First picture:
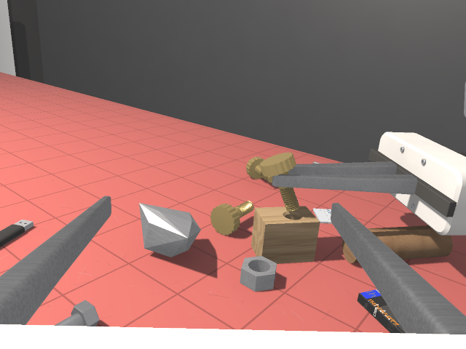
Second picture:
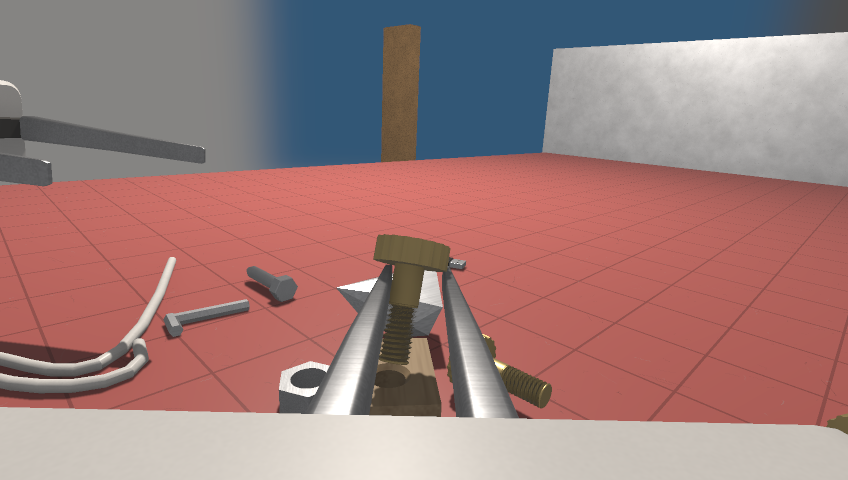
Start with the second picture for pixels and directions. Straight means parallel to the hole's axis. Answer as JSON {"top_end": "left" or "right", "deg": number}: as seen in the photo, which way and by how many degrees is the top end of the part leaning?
{"top_end": "right", "deg": 8.4}

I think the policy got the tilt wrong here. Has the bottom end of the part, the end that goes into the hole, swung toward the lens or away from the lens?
toward

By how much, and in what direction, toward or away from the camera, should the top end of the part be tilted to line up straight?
23.1° toward the camera

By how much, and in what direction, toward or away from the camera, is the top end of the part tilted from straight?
23.1° away from the camera

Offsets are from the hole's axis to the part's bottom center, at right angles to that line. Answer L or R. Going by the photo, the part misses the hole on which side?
R

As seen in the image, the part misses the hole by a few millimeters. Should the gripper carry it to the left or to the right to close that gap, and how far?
To the left, 2 mm
